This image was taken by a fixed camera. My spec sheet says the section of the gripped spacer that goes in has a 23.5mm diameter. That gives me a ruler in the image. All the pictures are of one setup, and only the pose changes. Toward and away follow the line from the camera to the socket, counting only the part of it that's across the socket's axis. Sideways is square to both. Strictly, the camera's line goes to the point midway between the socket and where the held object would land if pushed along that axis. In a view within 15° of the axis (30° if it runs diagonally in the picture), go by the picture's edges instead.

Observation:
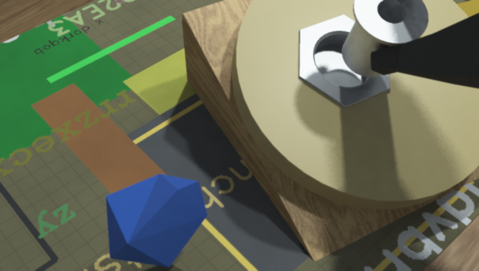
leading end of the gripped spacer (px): (366, 55)

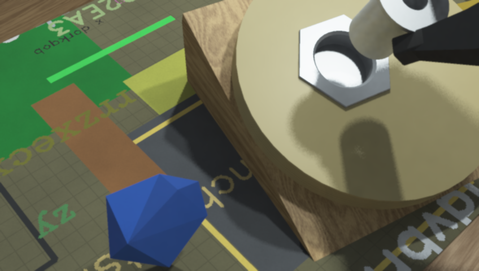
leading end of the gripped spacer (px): (372, 35)

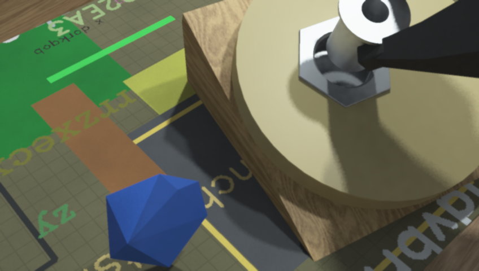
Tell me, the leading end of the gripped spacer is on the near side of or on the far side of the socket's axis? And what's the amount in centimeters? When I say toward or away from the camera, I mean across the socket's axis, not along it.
0.43 cm to the far side
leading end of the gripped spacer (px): (349, 49)

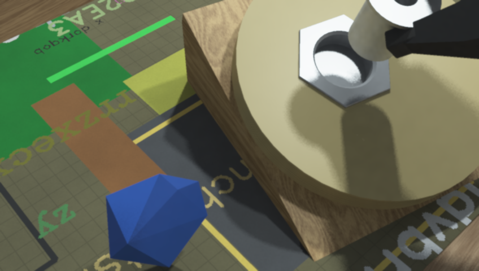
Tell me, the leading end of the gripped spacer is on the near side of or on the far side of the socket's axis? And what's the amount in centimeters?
0.44 cm to the far side
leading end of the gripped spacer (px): (372, 39)

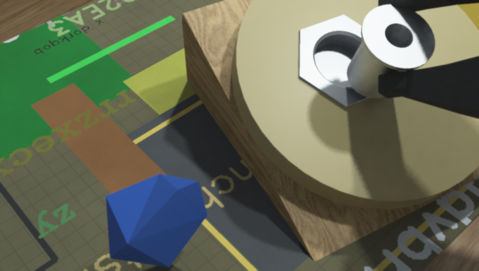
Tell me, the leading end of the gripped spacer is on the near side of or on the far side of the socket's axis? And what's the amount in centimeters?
0.22 cm to the near side
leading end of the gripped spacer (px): (370, 76)

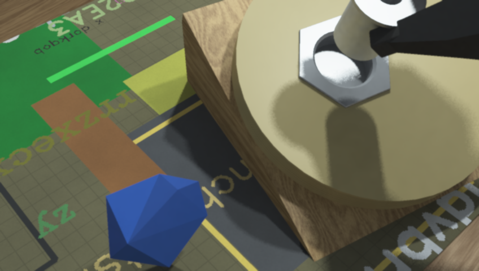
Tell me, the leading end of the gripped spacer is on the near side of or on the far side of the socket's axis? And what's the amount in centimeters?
0.00 cm
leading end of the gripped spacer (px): (358, 38)

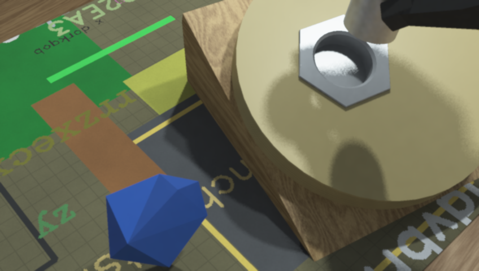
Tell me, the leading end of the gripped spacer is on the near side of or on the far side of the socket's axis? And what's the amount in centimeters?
0.20 cm to the near side
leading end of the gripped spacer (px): (369, 27)

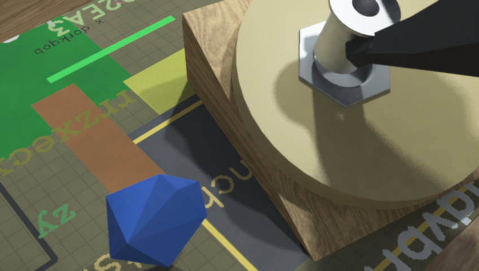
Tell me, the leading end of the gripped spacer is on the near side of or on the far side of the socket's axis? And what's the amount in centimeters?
0.31 cm to the near side
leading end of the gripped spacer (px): (337, 53)
